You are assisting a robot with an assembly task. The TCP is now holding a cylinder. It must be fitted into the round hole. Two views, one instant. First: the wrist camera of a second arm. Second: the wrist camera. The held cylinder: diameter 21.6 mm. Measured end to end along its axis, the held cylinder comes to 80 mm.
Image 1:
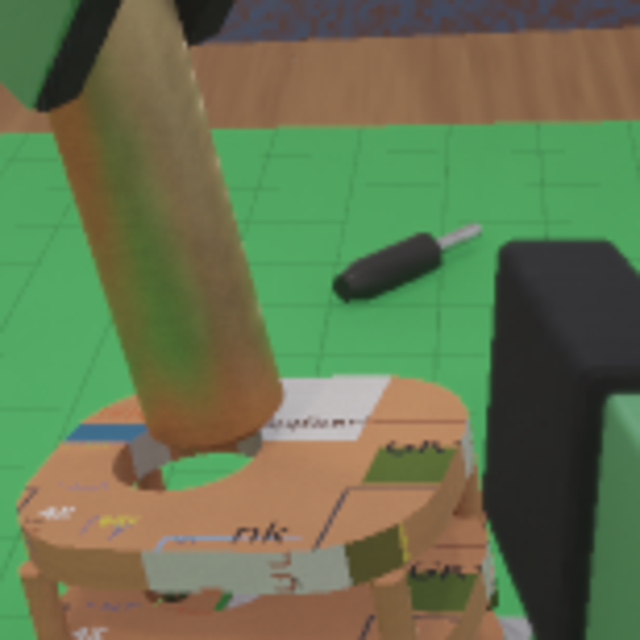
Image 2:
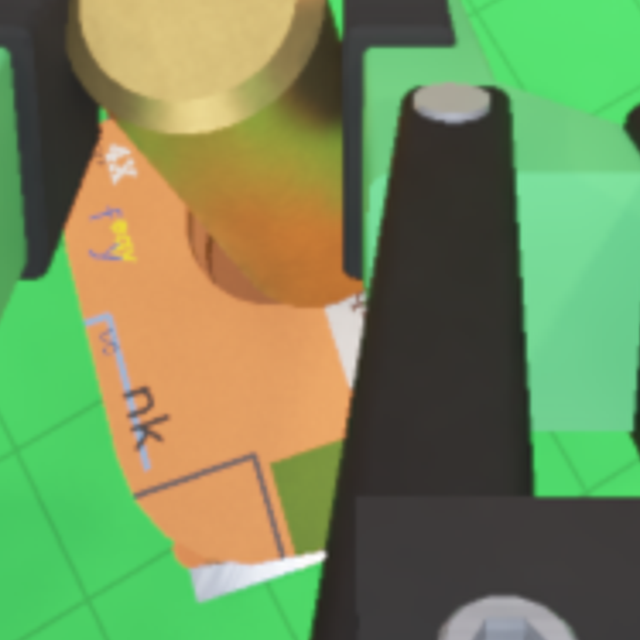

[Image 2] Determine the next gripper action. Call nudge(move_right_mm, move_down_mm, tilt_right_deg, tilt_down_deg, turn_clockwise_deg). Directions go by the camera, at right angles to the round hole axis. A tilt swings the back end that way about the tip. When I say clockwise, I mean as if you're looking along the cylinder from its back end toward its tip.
nudge(-6.0, -2.2, 4, 1, 0)

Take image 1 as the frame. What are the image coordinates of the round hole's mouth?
(187, 452)

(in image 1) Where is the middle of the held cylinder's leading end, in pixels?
(218, 420)

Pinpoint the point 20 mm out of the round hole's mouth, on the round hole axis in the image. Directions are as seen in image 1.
(160, 333)

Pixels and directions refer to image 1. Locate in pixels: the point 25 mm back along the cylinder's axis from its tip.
(175, 275)

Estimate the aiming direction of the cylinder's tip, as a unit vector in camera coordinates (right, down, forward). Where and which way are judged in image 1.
[0.27, 0.88, 0.39]

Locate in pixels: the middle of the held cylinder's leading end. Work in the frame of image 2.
(314, 228)

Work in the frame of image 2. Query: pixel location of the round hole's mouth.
(271, 217)

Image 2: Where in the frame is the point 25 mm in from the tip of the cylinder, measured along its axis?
(287, 179)

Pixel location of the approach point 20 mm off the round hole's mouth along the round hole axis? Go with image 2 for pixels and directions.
(257, 181)

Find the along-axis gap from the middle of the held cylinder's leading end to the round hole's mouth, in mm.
2.7 mm

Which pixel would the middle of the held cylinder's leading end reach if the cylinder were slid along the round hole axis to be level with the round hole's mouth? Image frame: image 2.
(315, 233)

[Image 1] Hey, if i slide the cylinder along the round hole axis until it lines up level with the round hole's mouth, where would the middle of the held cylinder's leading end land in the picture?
(222, 436)

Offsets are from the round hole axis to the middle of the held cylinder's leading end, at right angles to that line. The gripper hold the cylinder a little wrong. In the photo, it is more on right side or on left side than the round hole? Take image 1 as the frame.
Right side

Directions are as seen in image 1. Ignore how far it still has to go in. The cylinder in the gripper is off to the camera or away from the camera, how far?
Away from the camera, 2.9 mm.
